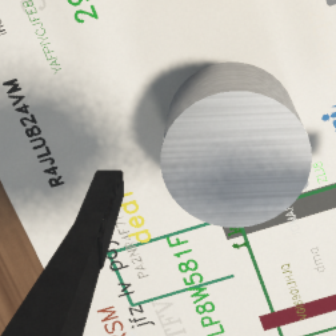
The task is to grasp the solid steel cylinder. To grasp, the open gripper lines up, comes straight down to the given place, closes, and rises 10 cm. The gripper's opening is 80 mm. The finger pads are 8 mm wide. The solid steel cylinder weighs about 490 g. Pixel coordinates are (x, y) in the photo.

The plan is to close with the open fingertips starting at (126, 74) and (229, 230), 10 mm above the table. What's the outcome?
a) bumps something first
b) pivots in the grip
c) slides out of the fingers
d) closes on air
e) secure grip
c
